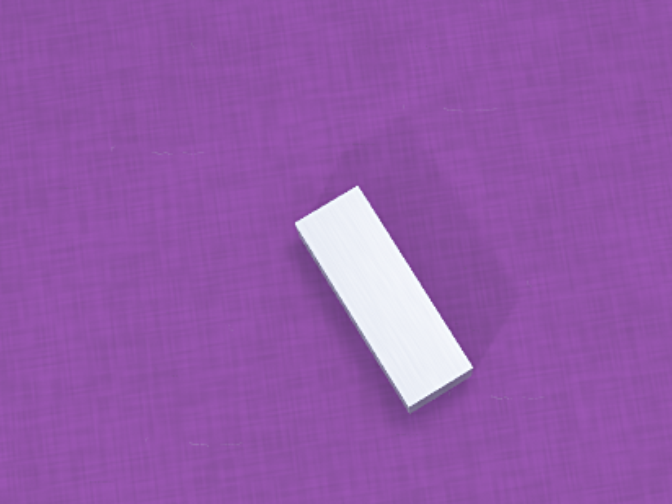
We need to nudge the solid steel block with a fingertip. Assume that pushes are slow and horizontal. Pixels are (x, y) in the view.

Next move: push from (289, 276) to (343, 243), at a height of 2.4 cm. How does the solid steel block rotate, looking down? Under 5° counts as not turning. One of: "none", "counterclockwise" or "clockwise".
clockwise
